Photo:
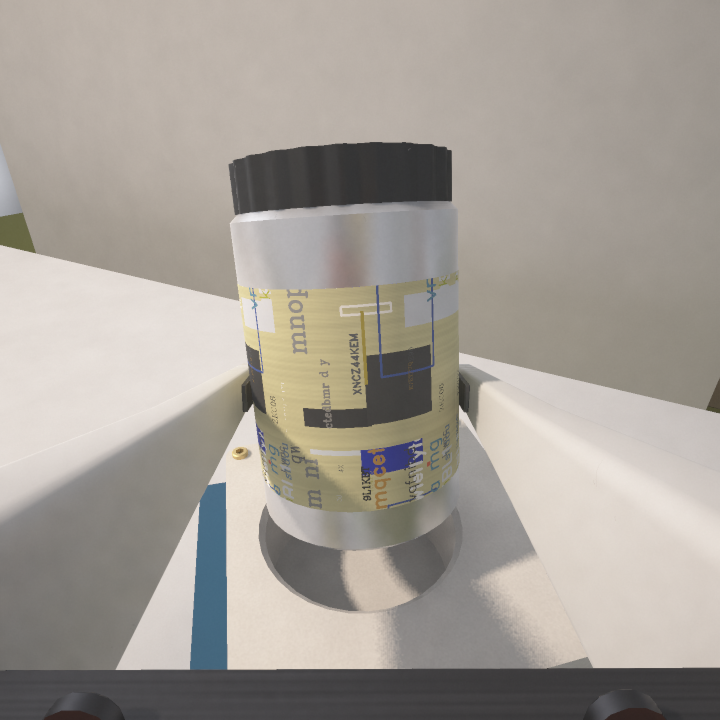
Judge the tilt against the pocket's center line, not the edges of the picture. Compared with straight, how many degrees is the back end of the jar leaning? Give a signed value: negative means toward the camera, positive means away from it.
+13°
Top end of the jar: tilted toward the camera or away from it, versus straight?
Away
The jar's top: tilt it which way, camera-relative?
Toward the camera.
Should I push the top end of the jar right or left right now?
Right
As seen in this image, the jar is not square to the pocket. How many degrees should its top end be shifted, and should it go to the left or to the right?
4 degrees, to the right
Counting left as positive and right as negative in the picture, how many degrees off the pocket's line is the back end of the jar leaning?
4°
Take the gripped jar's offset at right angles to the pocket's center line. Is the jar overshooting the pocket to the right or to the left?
right
